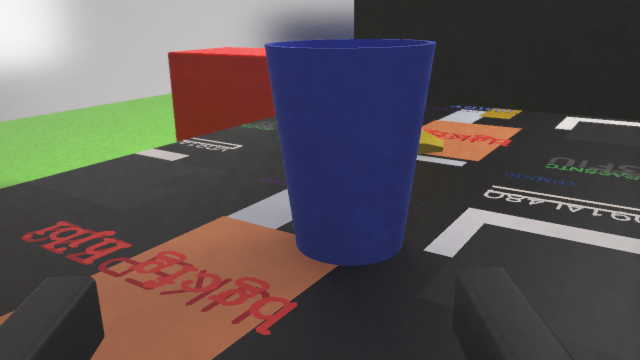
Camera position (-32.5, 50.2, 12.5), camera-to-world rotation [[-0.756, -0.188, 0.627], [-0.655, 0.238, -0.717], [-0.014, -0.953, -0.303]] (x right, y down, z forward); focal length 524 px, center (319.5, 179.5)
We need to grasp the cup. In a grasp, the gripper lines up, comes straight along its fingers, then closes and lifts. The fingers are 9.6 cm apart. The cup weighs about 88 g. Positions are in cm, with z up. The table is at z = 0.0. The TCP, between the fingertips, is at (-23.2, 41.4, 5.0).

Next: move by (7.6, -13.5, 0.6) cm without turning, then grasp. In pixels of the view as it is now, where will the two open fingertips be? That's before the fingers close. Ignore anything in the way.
(267, 147) and (442, 144)

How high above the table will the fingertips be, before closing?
5.6 cm

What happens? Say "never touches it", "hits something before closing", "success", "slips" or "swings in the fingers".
success
